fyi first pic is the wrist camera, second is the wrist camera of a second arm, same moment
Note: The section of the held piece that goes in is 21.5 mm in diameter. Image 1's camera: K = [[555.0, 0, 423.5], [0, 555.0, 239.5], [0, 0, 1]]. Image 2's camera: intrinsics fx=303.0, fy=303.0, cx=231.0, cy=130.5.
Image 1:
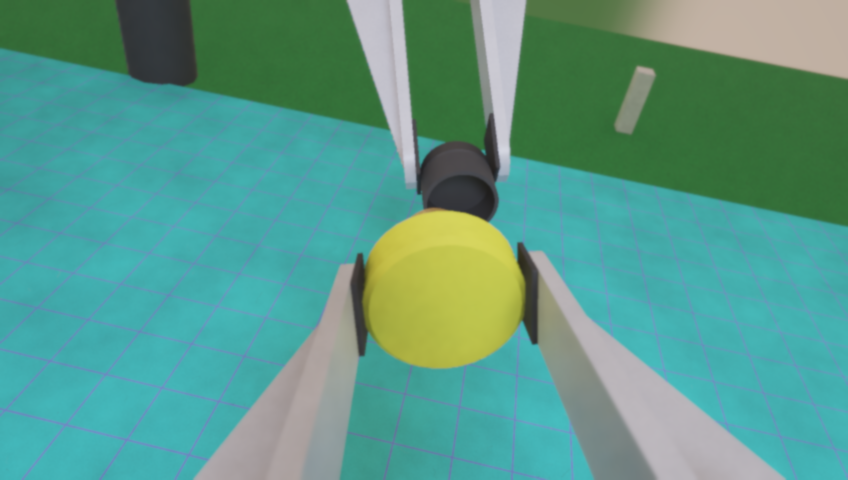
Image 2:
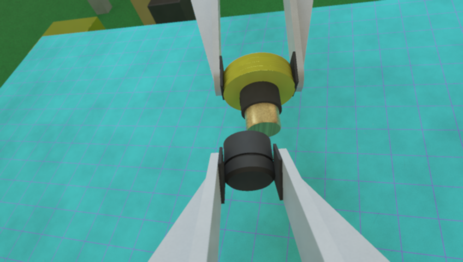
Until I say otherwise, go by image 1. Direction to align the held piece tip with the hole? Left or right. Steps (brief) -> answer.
Tip at [433, 234], hole at [461, 204]
Gap along the axis ≈ 11.6 mm
Pushed straight in, it lands at [430, 215]
Its miss has a component of 31.7 px left
Scale that way ≈ 2.77 px/mm
Offset = 31.7 / 2.77 = 11.4 mm
Final answer: Right
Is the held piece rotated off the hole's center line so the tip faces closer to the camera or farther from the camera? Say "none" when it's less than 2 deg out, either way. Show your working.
Tip at [433, 234]
30 mm back along its center line: [441, 283]
If it were straight, that would be at [440, 293]
The difference has a component of 8.9 px closer to the camera
At about 2.43 px/mm, that's 8.9 / 2.43 = 3.7 mm
Its tail end leans asin(3.7 / 30) = 7° that way, so its tip points farther from the camera
Final answer: Farther
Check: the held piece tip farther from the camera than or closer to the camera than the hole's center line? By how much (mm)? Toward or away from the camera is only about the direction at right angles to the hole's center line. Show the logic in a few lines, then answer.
Image 1: tip at [433, 234], hole at [461, 204]
Image 2: tip at [263, 130], hole at [247, 144]
Let g be the gap along the axis, d the offset away from image 1's camera, and s the offset to the right in image 1
s ≈ -11.5 mm
In image 1 it looks 8.3 mm out along the axis: 0.57 g + 0.82 d + 0.04 s = 8.3
In image 2 it looks 7.5 mm out along the axis: 0.84 g - 0.54 d + 0.07 s = 7.5
Solving: g = 11.6 mm, d = 2.6 mm
Final answer: Farther, 2.6 mm
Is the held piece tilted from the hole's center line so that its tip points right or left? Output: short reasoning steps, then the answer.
Tip at [433, 234]
30 mm back along its center line: [441, 283]
If it were straight, that would be at [440, 293]
The difference has a component of 2.6 px right
At about 3.3 px/mm, that's 2.6 / 3.3 = 0.8 mm
Its tail end leans asin(0.8 / 30) = 2° that way, so its tip points left
Final answer: Left
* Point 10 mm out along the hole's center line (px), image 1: [464, 220]
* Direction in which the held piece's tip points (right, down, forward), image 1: [-0.07, -0.51, 0.86]
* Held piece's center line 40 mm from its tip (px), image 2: [257, 78]
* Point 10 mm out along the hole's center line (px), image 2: [245, 130]
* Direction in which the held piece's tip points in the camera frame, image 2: [0.06, 0.88, -0.47]
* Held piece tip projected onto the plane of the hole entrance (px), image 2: [265, 146]
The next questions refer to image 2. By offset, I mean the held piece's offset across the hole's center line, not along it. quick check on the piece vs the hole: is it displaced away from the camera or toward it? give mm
away from the camera, 4.6 mm
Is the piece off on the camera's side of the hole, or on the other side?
the other side
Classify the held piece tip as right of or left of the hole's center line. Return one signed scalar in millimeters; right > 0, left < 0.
+10.8
